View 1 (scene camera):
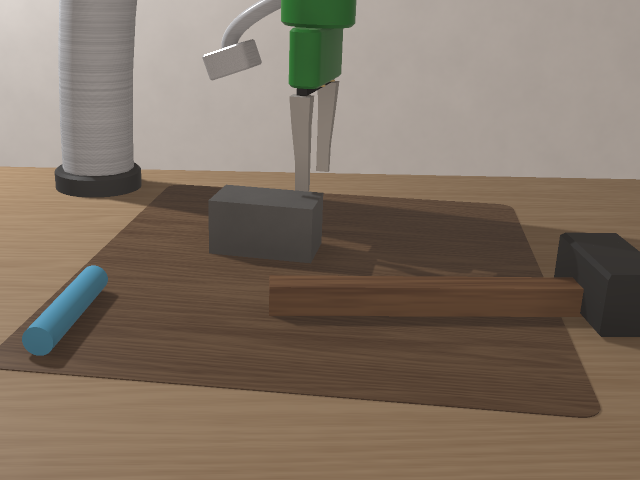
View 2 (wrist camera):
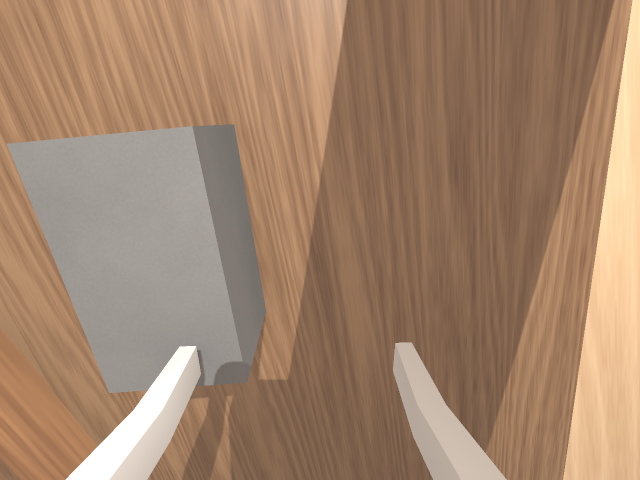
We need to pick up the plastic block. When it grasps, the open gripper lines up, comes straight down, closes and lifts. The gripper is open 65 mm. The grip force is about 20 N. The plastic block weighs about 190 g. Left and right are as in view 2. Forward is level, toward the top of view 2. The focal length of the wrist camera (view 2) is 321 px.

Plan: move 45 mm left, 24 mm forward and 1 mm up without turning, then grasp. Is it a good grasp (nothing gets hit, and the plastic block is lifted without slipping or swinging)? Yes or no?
No

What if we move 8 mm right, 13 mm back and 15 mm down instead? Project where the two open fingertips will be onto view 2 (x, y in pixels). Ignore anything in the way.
(238, 359) and (404, 356)

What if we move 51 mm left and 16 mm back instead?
(57, 398) and (244, 395)

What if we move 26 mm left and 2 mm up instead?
(117, 364) and (316, 361)

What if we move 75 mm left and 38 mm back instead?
(10, 445) and (185, 442)

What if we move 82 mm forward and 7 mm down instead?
(166, 89) and (412, 87)

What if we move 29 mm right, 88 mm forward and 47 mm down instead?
(287, 83) and (460, 81)

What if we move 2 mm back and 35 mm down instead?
(226, 306) and (375, 304)
